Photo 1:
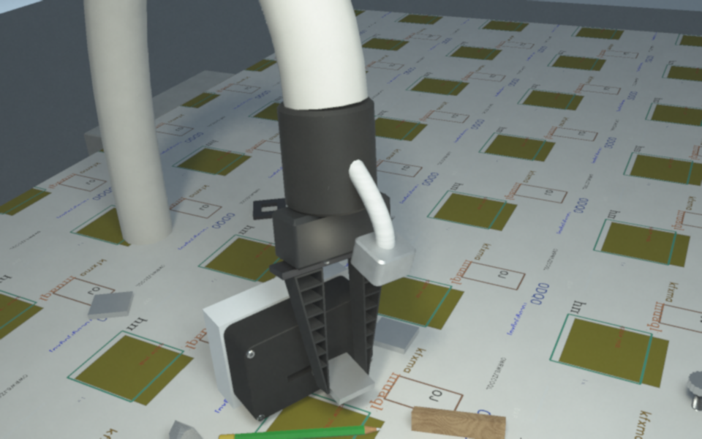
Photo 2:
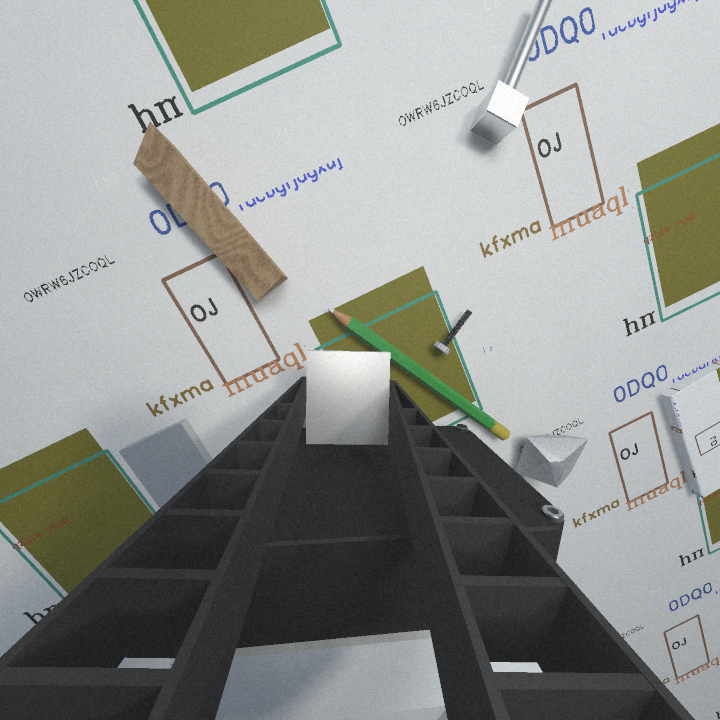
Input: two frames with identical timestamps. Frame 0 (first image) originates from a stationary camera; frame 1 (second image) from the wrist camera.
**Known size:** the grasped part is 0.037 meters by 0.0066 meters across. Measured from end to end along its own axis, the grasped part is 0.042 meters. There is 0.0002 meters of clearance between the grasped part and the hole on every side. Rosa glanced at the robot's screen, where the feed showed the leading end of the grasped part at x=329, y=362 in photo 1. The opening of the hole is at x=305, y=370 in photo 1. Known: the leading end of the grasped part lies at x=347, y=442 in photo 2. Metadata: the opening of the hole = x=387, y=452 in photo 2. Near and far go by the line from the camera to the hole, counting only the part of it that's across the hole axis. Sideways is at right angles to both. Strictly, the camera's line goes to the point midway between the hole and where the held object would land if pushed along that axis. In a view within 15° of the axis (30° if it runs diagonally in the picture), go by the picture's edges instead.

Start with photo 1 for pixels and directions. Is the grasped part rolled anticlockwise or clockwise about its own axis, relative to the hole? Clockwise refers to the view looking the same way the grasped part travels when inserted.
clockwise
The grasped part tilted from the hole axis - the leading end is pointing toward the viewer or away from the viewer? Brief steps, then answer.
If it were straight, the grasped part would be seen about 50° from end-on
It's seen about 57° from end-on
Its back end leans 57 - 50 = 7° away from the viewer, so its leading end points toward the viewer
So: toward
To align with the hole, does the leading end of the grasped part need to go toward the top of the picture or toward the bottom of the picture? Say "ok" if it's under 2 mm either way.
down
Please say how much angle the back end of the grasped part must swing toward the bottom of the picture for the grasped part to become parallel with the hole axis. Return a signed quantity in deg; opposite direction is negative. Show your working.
Leading end at x=329, y=362
30 mm back along its center line: x=349, y=384
If it were straight, that would be at x=348, y=381
The difference has a component of 2.3 px toward the bottom of the picture
At about 1.19 px/mm, that's 2.3 / 1.19 = 1.9 mm
Its back end leans asin(1.9 / 30) = 4° that way, so its leading end points toward the top of the picture
So: -4
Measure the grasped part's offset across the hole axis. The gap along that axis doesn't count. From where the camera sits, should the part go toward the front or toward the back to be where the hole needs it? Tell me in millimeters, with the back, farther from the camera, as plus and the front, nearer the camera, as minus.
-7.6 mm
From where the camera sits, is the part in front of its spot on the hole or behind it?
behind
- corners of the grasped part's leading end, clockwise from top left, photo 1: x=312, y=367, x=346, y=352, x=345, y=357, x=311, y=372
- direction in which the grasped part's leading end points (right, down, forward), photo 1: [-0.59, -0.50, 0.64]
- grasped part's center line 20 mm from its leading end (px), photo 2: x=347, y=399
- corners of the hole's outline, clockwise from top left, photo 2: x=348, y=449, x=422, y=448, x=427, y=455, x=349, y=457
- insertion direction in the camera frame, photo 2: [-0.04, 0.98, 0.20]
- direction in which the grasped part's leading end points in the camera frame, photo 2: [-0.02, 1.00, 0.06]
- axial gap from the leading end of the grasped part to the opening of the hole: 7.1 mm
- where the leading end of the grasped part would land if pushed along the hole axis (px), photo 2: x=346, y=456
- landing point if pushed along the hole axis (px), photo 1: x=324, y=358
